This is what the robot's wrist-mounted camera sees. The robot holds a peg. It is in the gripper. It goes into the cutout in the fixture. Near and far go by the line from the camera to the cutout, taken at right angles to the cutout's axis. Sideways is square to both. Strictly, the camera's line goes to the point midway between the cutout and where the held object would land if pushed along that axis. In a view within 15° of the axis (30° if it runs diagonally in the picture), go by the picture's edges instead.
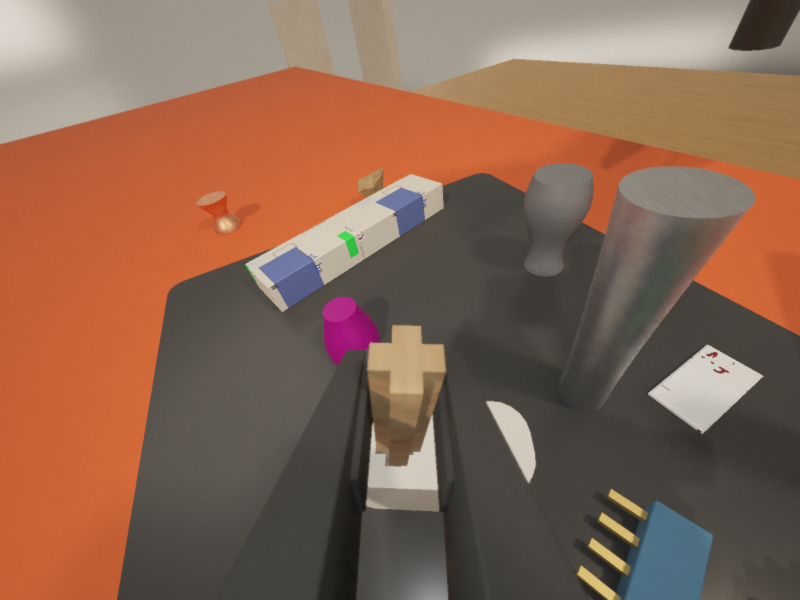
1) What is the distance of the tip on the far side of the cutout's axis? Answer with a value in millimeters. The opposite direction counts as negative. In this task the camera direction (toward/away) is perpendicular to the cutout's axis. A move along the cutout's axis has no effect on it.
-5.4
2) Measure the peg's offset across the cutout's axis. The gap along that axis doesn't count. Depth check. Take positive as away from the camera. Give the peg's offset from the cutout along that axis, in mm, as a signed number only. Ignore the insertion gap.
-5.4
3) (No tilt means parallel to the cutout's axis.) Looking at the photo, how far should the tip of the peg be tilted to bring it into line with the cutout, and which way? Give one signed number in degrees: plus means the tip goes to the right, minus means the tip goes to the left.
7°
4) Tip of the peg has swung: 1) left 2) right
1
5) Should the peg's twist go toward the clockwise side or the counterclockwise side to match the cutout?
clockwise
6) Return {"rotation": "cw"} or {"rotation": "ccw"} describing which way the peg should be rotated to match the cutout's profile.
{"rotation": "cw"}
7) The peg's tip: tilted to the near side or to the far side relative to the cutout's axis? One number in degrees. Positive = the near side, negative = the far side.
-10
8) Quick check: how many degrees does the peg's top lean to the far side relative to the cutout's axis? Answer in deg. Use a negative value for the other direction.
-10
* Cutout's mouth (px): (394,445)
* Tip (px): (398,441)
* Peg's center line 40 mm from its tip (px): (404,375)
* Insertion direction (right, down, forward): [0.15, 0.70, 0.70]
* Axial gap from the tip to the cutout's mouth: 14.2 mm
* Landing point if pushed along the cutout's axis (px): (405,460)
